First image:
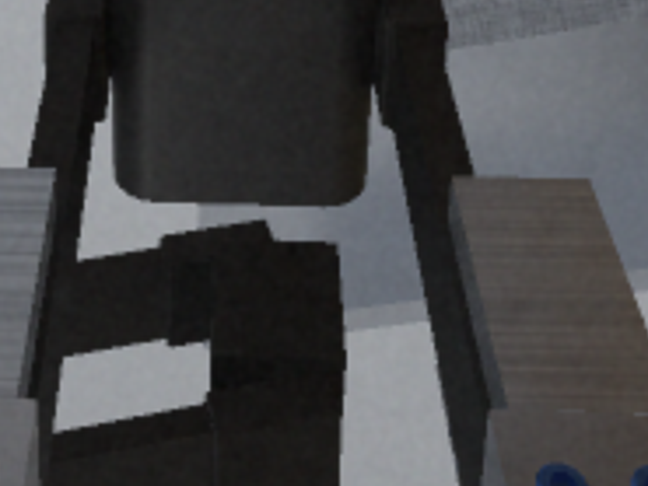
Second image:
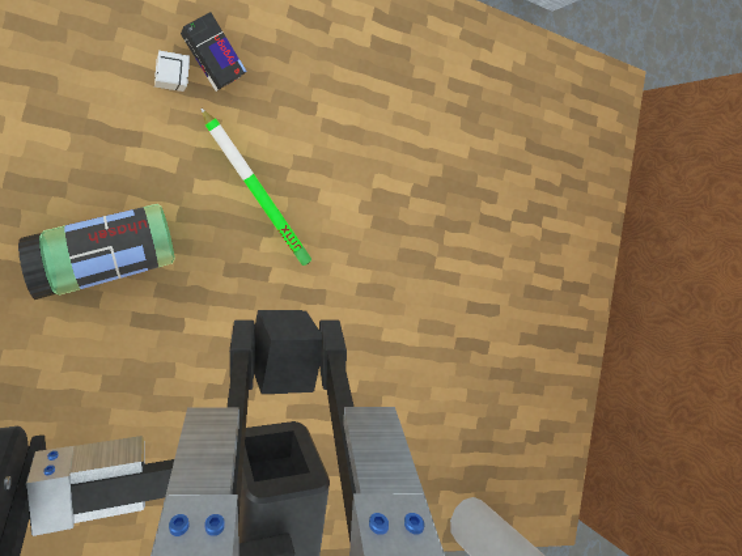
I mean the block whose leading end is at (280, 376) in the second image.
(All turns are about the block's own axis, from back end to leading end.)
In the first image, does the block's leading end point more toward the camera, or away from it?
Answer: toward

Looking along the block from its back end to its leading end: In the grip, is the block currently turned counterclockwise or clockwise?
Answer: counterclockwise
